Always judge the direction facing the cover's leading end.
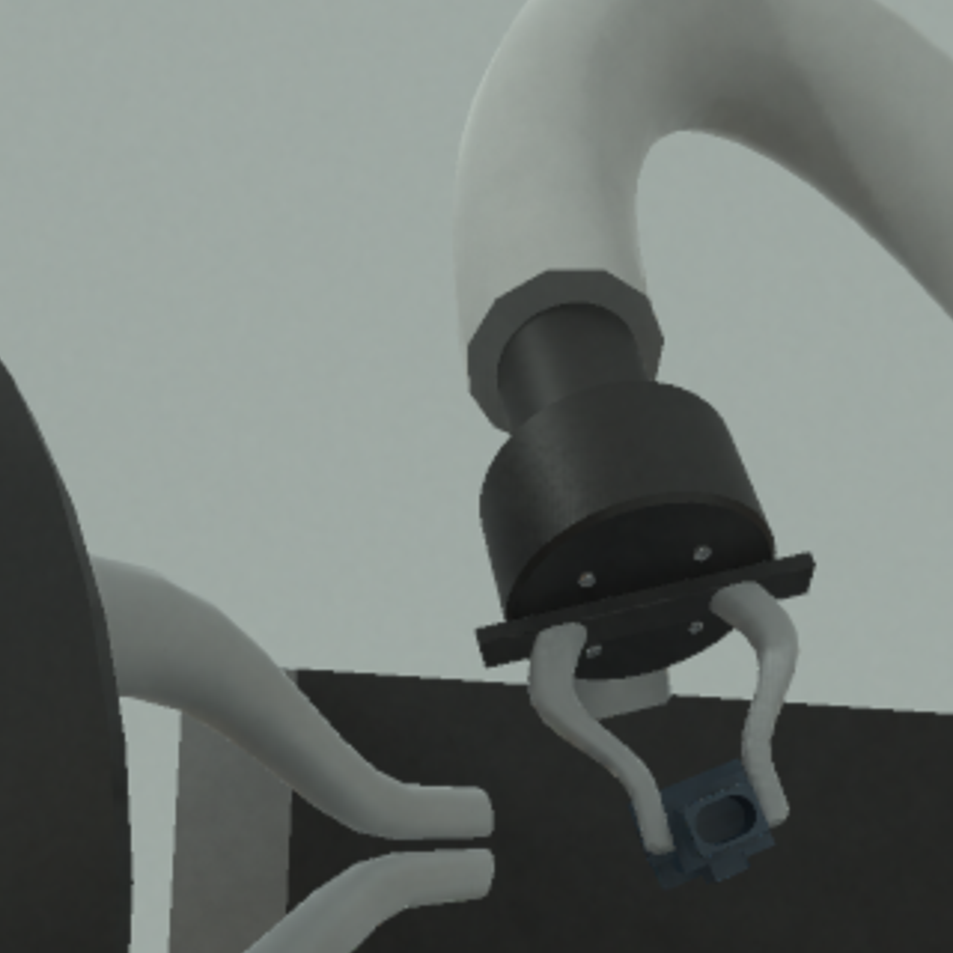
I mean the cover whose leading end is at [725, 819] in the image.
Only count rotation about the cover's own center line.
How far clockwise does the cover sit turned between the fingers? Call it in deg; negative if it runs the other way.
-8.5
